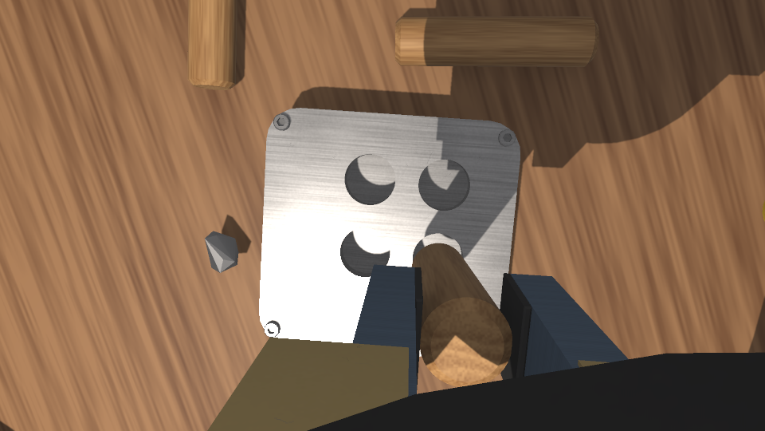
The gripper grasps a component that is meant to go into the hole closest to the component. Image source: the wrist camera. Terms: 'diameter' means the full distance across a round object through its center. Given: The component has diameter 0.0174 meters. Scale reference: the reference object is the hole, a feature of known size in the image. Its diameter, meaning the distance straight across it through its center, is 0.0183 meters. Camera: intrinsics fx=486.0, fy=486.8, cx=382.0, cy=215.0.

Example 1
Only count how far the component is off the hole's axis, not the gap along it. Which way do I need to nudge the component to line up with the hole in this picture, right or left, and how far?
Right, 0.9 mm
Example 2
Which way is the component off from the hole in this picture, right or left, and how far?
Left, 0.9 mm
